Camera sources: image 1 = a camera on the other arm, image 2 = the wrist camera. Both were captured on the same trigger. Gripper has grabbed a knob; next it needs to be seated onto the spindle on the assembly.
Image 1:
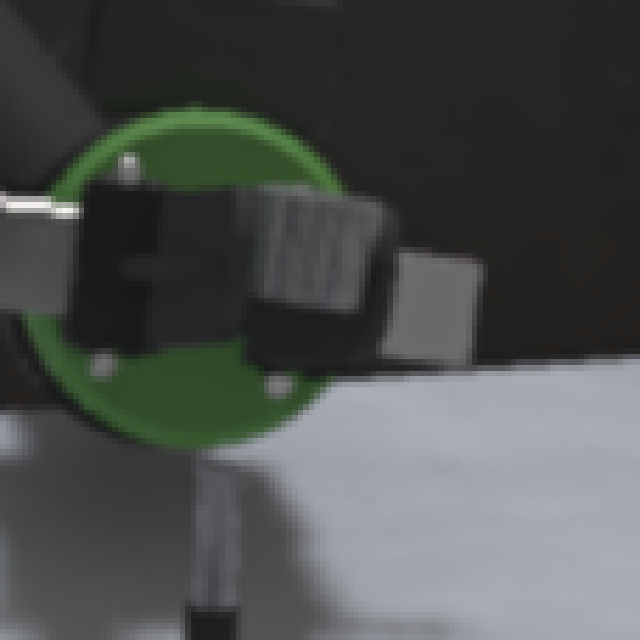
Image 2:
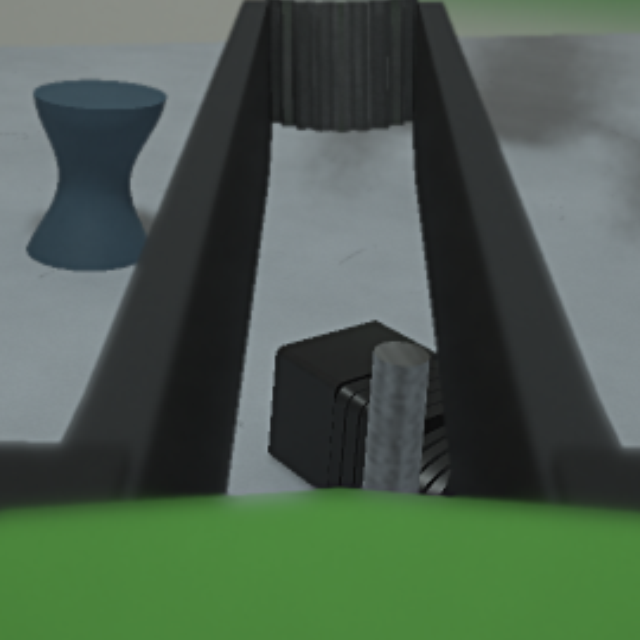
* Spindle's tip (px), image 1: (222, 464)
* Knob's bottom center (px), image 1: (302, 296)
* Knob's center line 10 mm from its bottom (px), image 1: (314, 225)
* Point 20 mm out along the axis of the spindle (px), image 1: (232, 324)
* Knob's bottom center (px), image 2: (342, 114)
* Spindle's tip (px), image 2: (401, 353)
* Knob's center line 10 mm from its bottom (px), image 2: (341, 27)
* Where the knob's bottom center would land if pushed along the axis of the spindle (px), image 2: (325, 329)
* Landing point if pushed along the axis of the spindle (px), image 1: (287, 475)
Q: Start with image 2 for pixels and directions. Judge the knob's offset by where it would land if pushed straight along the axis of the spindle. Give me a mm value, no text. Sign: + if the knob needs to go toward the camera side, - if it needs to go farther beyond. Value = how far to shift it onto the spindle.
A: 4
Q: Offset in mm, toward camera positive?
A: -4 mm
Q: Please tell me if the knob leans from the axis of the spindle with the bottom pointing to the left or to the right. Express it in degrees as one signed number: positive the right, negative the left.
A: 5
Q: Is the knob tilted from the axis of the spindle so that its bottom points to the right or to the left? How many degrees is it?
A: 5° right
